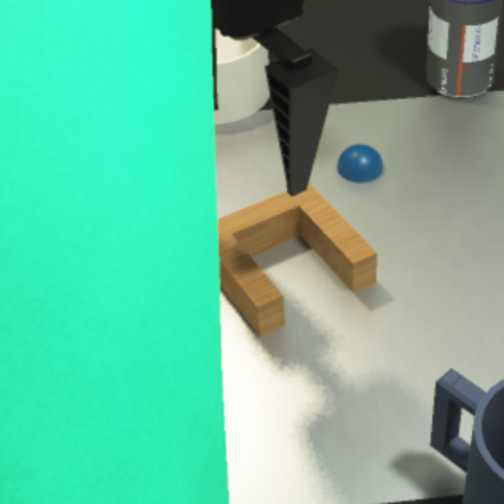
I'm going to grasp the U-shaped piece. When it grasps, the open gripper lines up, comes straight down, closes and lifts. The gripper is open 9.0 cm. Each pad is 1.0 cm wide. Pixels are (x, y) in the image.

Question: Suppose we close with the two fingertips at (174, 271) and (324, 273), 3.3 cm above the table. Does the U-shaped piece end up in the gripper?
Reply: No
